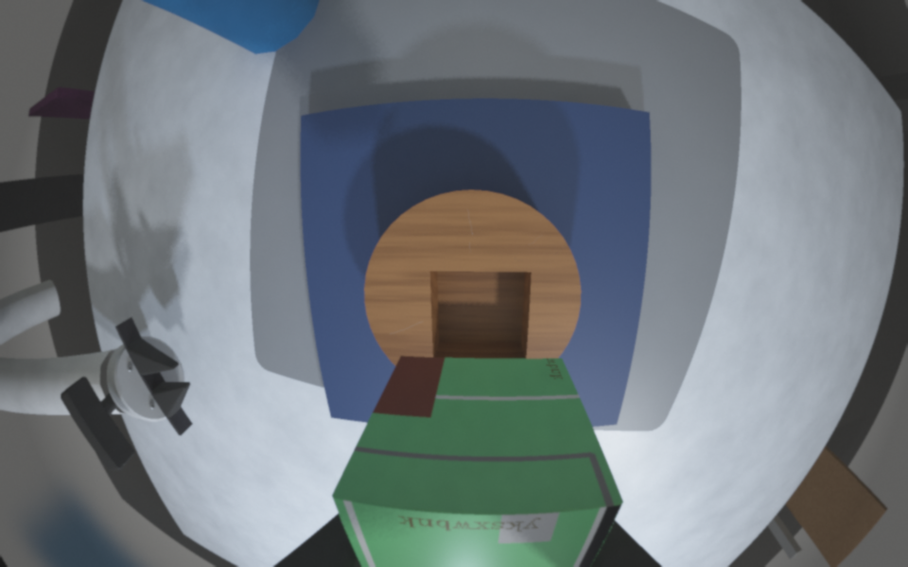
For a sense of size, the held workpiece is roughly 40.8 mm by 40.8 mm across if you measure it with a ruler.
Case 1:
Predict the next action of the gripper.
It's lined up and straight, so guide it straight in.

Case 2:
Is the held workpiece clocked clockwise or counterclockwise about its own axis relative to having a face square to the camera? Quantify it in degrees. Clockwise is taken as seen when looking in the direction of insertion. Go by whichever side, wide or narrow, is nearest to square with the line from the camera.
0°

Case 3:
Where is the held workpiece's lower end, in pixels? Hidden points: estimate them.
x=479, y=422

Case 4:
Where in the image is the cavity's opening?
x=480, y=319

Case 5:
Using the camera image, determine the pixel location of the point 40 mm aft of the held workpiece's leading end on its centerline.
x=475, y=545

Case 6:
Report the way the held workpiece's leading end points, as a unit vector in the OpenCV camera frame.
[0.06, -0.23, 0.97]

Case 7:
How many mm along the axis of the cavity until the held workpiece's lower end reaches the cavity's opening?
76.6 mm

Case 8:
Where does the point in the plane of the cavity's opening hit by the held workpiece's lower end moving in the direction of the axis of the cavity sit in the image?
x=481, y=322
